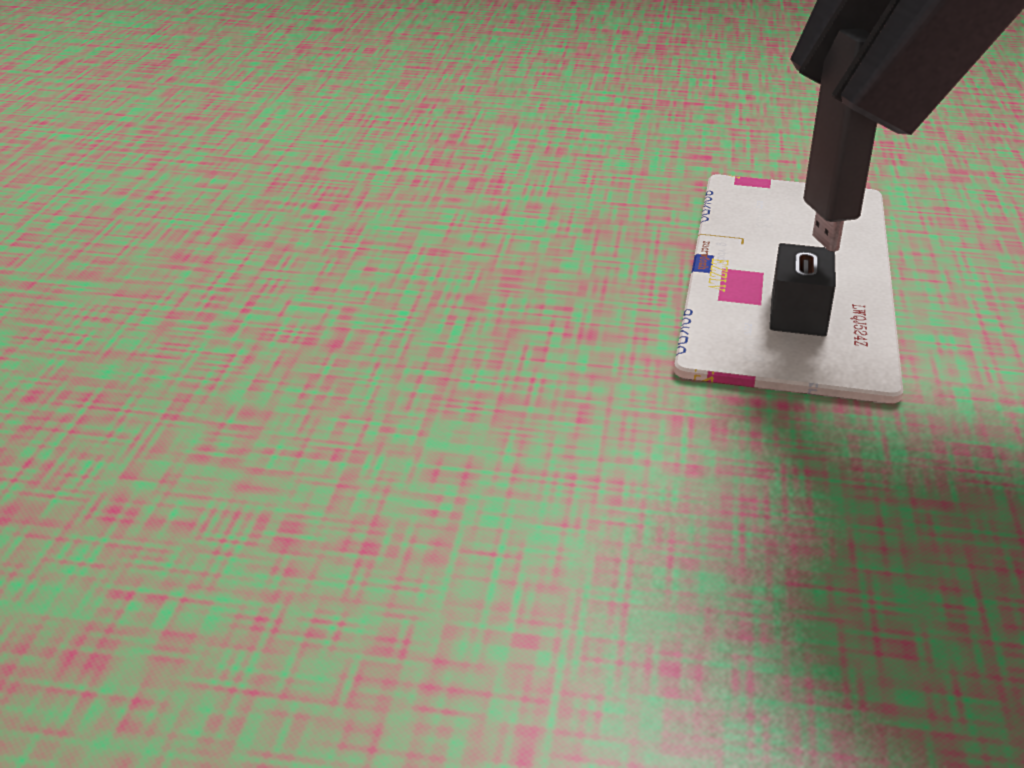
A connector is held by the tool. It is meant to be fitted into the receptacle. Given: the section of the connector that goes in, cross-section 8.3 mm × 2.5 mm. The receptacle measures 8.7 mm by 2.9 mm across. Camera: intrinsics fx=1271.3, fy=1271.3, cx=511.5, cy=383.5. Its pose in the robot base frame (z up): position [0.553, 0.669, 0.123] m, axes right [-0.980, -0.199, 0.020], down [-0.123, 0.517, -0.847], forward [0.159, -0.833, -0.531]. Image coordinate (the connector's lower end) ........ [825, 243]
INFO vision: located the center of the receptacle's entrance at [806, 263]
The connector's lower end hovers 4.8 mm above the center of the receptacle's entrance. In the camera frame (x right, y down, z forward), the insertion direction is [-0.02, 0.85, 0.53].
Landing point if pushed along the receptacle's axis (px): [821, 265]
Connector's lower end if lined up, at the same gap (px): [810, 241]
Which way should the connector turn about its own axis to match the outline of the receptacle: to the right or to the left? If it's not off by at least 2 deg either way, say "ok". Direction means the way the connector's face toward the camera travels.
Left
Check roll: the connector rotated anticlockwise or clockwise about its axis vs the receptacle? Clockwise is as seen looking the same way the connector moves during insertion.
Anticlockwise
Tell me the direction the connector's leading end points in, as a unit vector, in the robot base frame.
[0.00, 0.00, -1.00]
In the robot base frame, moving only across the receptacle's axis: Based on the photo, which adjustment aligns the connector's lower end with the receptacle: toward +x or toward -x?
+x
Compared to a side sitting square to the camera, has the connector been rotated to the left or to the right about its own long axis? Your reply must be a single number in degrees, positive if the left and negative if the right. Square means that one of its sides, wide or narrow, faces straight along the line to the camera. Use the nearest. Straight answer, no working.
-31
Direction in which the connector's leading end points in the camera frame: [-0.02, 0.85, 0.53]
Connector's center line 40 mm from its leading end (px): [859, 35]
